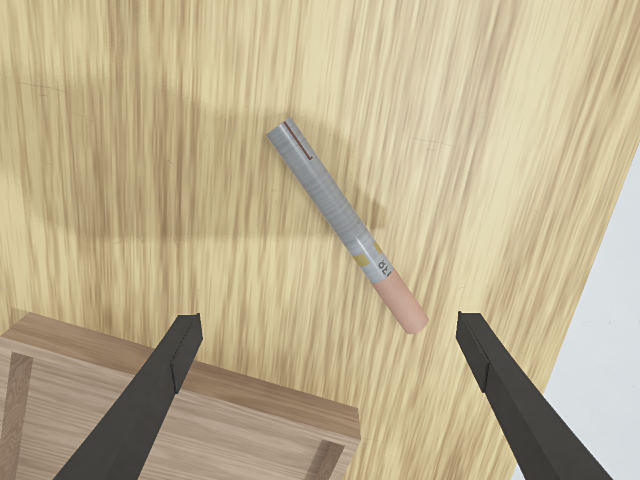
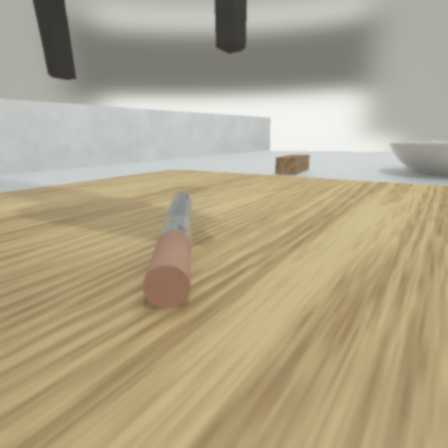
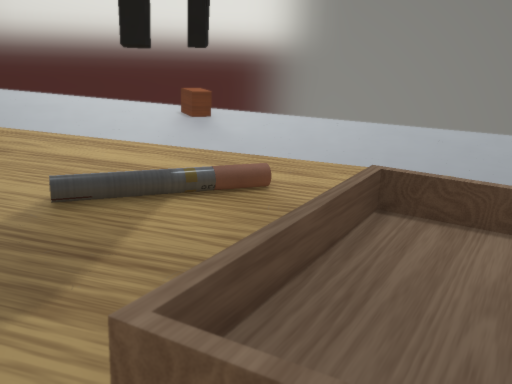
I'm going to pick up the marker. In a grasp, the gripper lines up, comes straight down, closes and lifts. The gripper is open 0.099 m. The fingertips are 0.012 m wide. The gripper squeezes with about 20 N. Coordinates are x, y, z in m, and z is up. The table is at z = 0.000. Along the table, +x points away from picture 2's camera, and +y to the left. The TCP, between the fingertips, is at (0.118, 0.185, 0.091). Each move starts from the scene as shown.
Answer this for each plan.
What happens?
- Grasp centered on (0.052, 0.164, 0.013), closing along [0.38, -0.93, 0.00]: It slips out of the fingers as they lift.
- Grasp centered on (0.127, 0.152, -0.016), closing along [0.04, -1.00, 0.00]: A finger hits the table on the way in.
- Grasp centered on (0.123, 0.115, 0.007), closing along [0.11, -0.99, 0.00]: A finger hits the marker on the way in.
